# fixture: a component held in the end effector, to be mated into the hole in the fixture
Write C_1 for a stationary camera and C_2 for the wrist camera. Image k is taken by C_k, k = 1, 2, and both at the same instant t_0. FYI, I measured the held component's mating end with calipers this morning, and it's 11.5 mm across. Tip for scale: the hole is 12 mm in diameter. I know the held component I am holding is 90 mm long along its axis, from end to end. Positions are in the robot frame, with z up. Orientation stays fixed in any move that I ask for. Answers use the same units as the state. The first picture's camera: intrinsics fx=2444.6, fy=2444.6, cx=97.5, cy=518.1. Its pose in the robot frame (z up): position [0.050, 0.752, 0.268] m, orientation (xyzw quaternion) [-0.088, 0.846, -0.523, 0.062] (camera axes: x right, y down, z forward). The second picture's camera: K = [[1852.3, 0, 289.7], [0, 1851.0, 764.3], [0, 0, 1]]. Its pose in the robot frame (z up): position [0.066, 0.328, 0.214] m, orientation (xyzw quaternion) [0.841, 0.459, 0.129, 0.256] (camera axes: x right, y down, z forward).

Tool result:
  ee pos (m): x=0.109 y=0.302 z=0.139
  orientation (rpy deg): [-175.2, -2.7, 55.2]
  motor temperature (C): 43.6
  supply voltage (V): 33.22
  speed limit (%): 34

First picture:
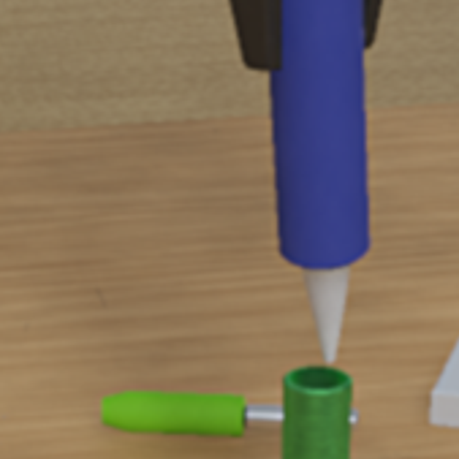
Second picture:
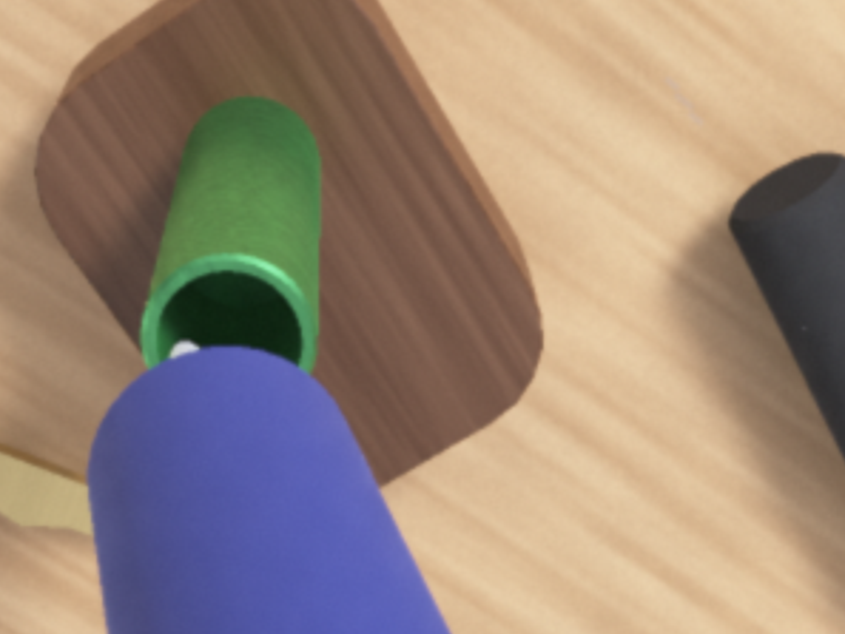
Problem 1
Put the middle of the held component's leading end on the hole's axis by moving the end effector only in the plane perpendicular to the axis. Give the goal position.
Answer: x=0.111 y=0.305 z=0.139
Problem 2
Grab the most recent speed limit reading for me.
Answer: 34%
